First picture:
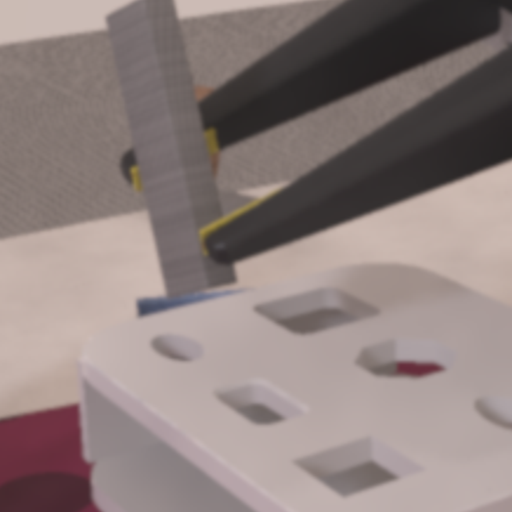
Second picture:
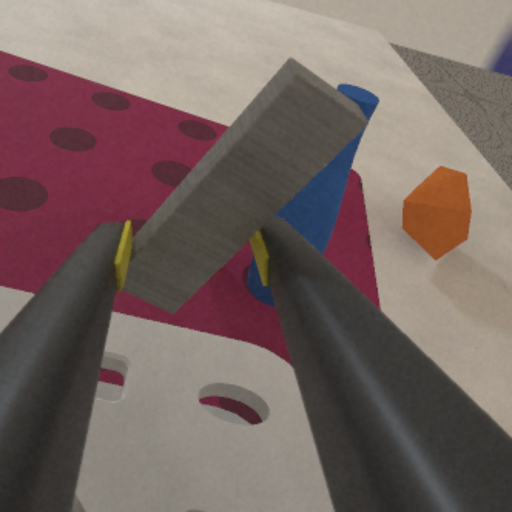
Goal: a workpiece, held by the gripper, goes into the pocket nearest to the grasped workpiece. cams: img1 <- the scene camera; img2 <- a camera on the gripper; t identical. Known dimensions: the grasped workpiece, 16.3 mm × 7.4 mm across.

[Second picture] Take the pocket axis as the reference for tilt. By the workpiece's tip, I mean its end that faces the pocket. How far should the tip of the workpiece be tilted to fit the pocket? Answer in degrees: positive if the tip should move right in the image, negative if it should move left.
+21°
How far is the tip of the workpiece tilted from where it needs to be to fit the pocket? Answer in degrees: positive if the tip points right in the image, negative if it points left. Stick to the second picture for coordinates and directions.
-21°
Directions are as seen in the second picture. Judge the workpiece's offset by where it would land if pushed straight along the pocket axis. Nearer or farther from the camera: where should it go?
nearer
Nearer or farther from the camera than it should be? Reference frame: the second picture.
farther
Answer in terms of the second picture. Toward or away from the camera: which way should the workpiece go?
Toward the camera
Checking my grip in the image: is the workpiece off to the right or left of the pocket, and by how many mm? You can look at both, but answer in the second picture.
Right, 8 mm
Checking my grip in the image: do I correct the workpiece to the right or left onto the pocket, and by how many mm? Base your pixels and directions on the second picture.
Left, 8 mm
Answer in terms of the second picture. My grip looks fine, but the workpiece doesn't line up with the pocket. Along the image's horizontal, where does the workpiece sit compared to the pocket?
To the right of it.
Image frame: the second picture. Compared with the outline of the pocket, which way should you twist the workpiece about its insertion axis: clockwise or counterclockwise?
Twist it clockwise.
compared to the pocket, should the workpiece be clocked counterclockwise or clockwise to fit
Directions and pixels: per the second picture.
clockwise
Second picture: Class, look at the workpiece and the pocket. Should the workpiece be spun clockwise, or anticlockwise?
clockwise
